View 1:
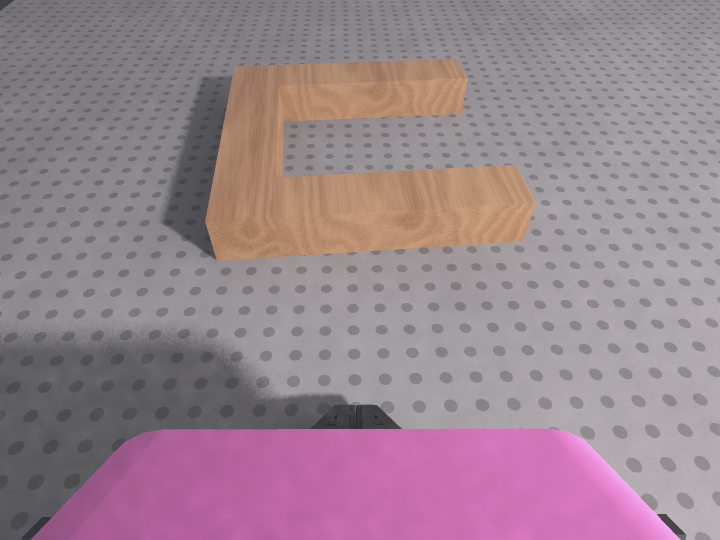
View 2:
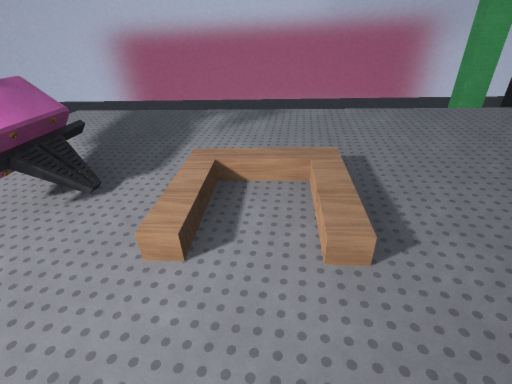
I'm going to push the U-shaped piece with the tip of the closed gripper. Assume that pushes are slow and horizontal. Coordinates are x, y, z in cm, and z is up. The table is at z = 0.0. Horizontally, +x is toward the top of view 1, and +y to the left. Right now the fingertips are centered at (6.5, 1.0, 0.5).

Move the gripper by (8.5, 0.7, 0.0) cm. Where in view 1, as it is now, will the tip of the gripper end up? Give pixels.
(340, 214)

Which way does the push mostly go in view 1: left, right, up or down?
up

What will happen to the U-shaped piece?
It slides along with almost no turn.

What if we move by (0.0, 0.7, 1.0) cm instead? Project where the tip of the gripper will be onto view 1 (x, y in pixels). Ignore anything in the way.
(328, 397)

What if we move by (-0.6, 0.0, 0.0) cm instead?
(355, 438)

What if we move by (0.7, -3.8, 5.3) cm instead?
(545, 259)
